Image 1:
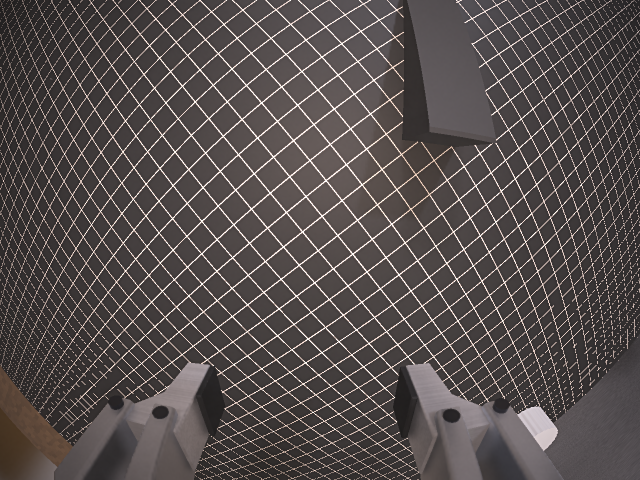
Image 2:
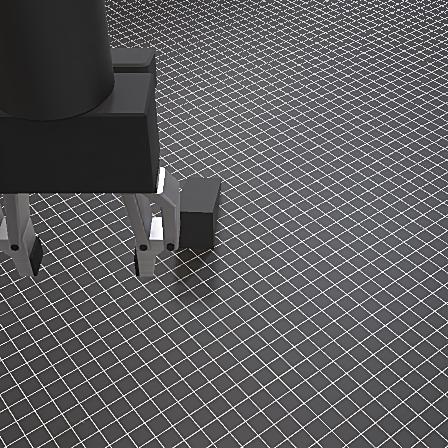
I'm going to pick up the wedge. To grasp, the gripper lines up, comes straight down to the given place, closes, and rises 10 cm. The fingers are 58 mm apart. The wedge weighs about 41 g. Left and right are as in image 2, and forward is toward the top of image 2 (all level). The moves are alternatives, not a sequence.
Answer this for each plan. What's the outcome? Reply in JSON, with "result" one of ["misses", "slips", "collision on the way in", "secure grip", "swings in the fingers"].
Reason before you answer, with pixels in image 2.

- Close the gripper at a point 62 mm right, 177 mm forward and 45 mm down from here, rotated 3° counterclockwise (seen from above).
Open fingertips: (167, 152) and (237, 150)
Their height above the table: 18 mm
Way in: clear.
Between the pads: nothing. They close 42 mm to the side of it.
Answer: {"result": "misses"}

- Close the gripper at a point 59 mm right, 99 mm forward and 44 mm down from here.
Open fingertips: (157, 212) and (235, 212)
Their height above the table: 19 mm
Way in: clear.
The fingers overlap it by 14 mm from their tips.
Width at the pads: 28 mm
Once gripped, the pads press on it head-on.
Weight: about 41 g
Center of mass: (198, 210), 11 mm horizontally from the middle of where it's gripped
The pads can hold that.
Answer: {"result": "secure grip"}

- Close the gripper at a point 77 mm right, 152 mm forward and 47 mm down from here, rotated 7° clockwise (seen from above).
Open fingertips: (185, 168) and (257, 174)
Their height above the table: 16 mm
Way in: clear.
Between the pads: nothing. They close 6 mm short of it.
Answer: {"result": "misses"}

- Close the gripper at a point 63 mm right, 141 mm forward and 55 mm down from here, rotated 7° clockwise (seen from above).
Open fingertips: (167, 186) and (239, 191)
Their height above the table: 8 mm
Way in: clear.
The fingers overlap it by 8 mm from their tips.
Width at the pads: 28 mm
Once gripped, the pads press on it about 5° from head-on.
Weight: about 41 g
Center of mass: (198, 210), 31 mm horizontally from the middle of where it's gripped
The pads can hold that.
Answer: {"result": "secure grip"}

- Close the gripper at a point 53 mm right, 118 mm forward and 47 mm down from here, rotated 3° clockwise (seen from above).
Open fingertips: (151, 198) and (226, 200)
Their height above the table: 16 mm
Way in: clear.
The fingers overlap it by 9 mm from their tips.
Width at the pads: 28 mm
Once gripped, the pads press on it head-on.
Weight: about 41 g
Center of mass: (198, 210), 8 mm horizontally from the middle of where it's gripped
The pads can hold that.
Answer: {"result": "secure grip"}

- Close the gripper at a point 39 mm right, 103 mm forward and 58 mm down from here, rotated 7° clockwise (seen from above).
Open fingertips: (133, 220) and (208, 226)
Their height above the table: 5 mm
Way in: a finger hits the wedge at (214, 207).
Answer: {"result": "collision on the way in"}
